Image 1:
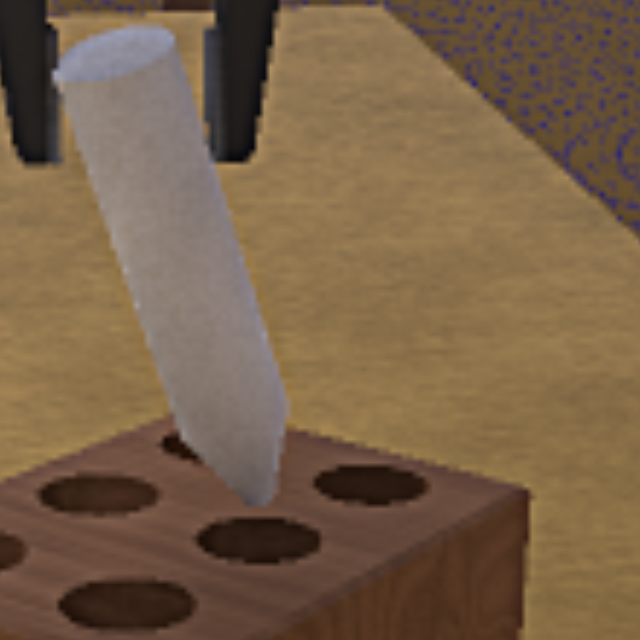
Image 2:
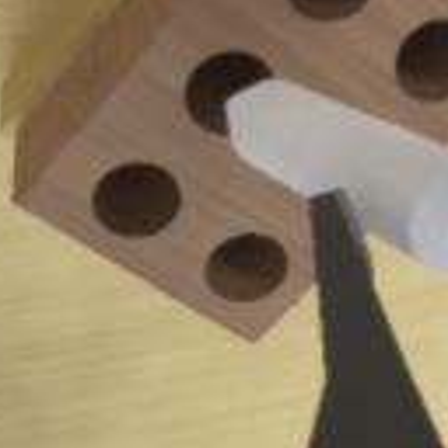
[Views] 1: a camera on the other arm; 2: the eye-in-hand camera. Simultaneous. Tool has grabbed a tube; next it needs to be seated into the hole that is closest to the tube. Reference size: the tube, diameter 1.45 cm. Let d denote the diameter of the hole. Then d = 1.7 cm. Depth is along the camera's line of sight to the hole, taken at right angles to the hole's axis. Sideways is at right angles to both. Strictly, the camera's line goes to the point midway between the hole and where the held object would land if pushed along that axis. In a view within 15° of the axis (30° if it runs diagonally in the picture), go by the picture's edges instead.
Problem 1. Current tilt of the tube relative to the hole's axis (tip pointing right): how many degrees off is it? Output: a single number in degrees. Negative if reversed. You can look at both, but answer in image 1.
16

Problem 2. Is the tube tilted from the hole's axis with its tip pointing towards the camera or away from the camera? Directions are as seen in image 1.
Away

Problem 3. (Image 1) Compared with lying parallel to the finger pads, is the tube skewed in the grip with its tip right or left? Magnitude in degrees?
Right, 19 deg
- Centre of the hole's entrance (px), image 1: (259, 539)
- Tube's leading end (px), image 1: (260, 499)
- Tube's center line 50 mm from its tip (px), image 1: (148, 159)
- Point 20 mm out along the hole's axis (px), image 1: (261, 396)
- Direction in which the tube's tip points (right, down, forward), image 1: [0.21, 0.77, 0.60]
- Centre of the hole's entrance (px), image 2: (231, 93)
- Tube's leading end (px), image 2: (235, 106)
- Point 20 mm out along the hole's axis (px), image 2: (249, 147)
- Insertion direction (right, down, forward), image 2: [0.02, -0.39, 0.92]
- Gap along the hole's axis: 6 mm
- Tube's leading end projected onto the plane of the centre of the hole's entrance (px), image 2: (230, 91)
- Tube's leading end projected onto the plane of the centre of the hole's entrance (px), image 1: (260, 541)
